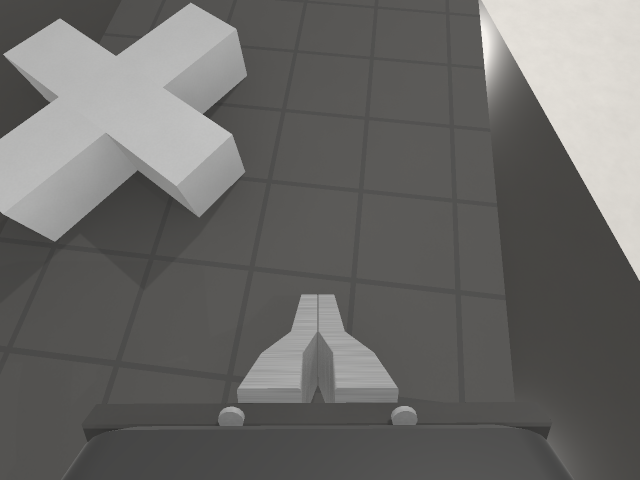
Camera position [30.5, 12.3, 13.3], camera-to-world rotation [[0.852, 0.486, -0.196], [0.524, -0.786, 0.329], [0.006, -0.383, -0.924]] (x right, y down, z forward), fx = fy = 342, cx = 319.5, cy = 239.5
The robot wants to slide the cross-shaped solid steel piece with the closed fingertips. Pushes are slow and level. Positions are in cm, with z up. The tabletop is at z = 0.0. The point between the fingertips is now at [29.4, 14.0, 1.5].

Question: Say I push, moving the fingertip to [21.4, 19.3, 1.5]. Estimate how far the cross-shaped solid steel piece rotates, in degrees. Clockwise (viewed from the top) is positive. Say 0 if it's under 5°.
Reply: -18
